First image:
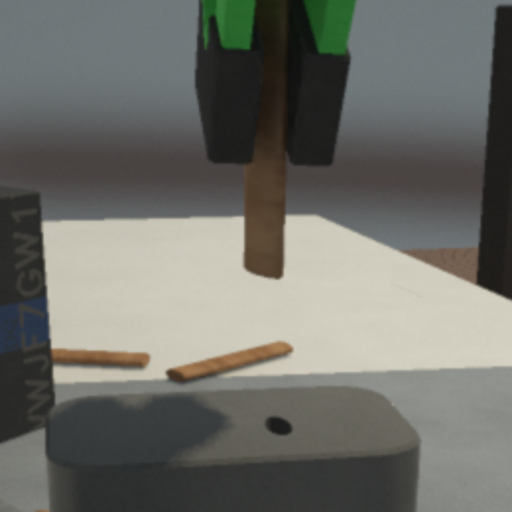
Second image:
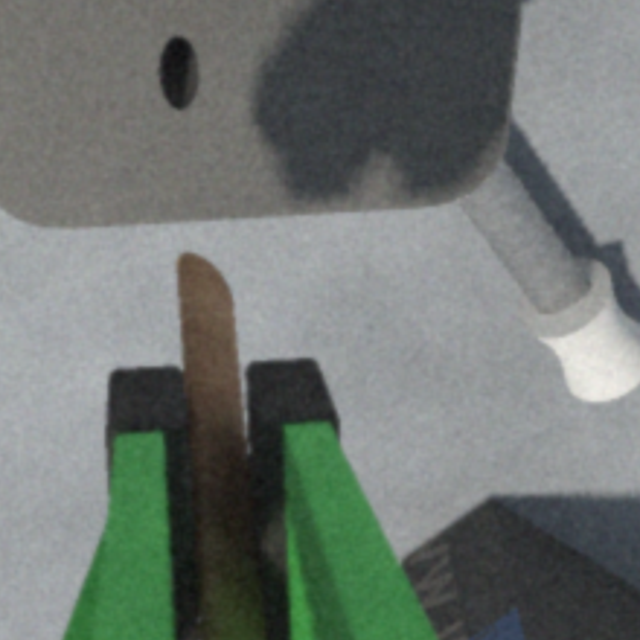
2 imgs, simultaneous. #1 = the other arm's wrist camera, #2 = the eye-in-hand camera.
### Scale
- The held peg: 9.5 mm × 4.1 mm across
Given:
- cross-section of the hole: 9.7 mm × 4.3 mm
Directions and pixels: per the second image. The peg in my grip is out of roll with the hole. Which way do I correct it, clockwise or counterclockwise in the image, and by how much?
Clockwise, by 27°.

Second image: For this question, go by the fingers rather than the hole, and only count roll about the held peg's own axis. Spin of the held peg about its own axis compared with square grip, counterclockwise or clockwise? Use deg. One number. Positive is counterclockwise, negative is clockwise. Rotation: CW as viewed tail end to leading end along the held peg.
27

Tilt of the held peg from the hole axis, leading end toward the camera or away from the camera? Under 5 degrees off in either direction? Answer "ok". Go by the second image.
ok

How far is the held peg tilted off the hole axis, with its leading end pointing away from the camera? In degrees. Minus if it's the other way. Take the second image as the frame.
1

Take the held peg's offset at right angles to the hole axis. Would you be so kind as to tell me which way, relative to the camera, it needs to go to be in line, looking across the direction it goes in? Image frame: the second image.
Toward the camera

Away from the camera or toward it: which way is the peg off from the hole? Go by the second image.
away

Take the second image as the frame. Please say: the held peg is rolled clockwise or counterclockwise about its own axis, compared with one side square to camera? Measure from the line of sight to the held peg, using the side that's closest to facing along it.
Counterclockwise

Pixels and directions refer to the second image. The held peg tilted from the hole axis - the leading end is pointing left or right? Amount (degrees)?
Right, 1 degree

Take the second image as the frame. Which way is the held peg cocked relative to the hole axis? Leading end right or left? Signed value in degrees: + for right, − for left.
1
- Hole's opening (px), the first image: [278, 425]
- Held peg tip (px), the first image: [263, 274]
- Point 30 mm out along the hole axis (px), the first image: [279, 239]
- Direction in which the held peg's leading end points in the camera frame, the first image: [-0.06, 0.92, 0.39]
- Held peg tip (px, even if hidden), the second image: [204, 280]
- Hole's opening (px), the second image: [179, 73]
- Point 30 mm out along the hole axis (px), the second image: [197, 262]
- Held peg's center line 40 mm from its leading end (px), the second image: [230, 597]
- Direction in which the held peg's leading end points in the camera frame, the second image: [-0.09, -0.67, 0.74]
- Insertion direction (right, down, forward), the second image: [-0.10, -0.68, 0.73]
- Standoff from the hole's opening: 23 mm
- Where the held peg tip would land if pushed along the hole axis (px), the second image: [190, 138]
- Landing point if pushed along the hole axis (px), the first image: [263, 409]
